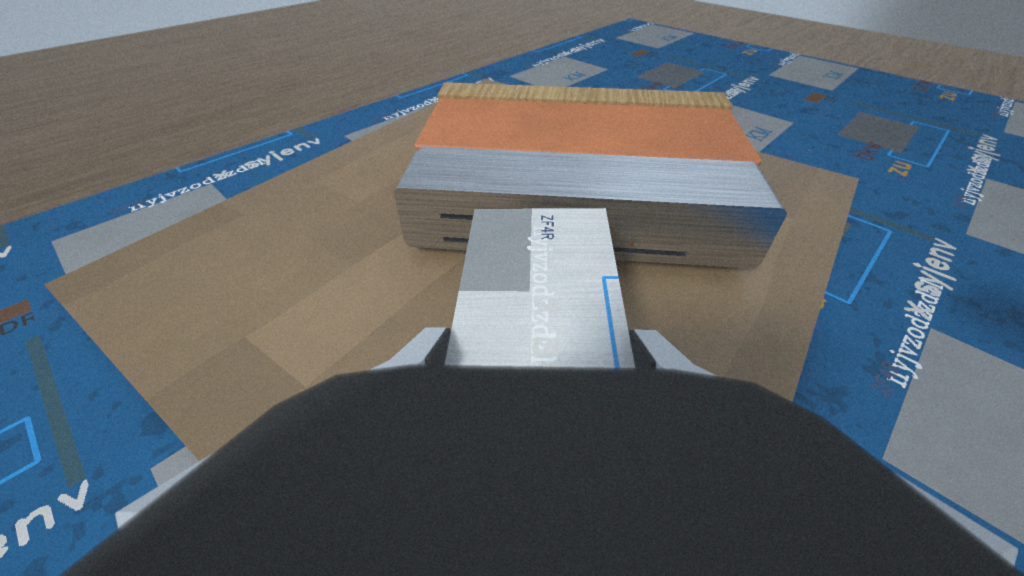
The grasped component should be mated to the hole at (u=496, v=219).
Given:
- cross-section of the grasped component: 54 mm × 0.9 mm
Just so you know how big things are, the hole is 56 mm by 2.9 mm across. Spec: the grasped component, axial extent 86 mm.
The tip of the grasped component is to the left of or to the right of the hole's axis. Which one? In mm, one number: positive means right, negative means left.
+18.5

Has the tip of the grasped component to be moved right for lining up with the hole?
no

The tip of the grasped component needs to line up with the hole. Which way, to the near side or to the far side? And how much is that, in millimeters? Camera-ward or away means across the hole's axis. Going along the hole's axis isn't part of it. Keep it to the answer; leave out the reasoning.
far side, 24.8 mm

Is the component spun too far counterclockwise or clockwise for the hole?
Counterclockwise

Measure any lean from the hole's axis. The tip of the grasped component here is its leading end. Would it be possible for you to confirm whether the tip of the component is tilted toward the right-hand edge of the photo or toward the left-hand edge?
It is tilted toward the left-hand edge.

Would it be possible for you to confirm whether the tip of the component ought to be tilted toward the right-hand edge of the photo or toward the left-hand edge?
It ought to be tilted toward the right-hand edge.

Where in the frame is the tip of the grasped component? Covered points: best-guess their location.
(539, 209)

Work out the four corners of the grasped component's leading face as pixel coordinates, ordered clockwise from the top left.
(477, 208), (602, 207), (601, 209), (478, 210)

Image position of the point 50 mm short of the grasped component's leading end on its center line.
(539, 295)

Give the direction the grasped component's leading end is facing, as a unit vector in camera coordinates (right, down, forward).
[0.05, -0.70, 0.71]

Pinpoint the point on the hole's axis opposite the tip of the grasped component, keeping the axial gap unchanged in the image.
(490, 248)
